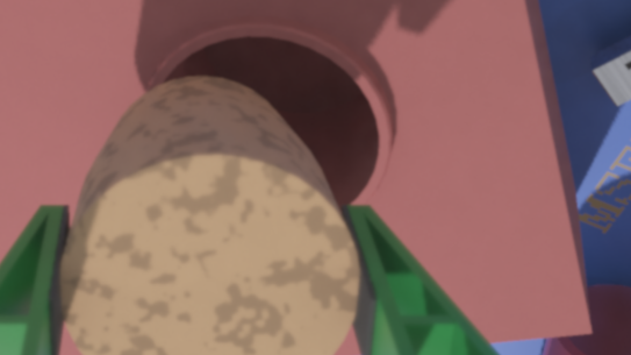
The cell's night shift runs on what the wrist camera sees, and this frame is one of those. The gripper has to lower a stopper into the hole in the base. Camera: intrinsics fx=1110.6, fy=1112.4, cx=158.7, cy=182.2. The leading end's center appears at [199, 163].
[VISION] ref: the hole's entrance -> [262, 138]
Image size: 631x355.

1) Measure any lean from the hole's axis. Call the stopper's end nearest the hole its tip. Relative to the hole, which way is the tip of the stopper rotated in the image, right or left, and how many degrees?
Left, 11 degrees

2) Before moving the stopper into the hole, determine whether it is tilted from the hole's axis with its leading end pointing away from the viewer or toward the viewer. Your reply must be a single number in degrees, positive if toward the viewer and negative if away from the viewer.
-12

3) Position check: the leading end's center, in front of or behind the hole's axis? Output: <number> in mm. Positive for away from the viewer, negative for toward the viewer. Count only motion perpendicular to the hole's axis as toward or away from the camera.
3.6
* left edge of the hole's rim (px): [154, 103]
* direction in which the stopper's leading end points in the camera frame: [0.00, -0.44, 0.90]
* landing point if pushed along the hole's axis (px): [207, 141]
